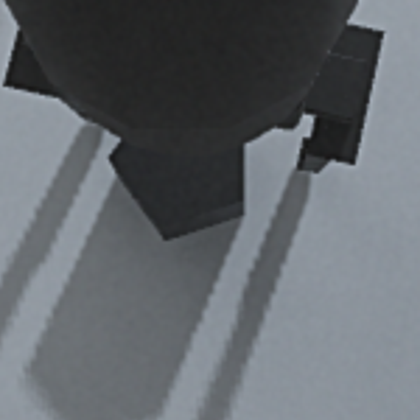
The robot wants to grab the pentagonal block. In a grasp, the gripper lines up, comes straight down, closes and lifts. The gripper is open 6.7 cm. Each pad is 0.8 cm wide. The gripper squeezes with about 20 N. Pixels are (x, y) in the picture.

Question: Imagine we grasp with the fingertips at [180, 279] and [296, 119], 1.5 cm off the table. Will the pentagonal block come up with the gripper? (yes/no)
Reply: no
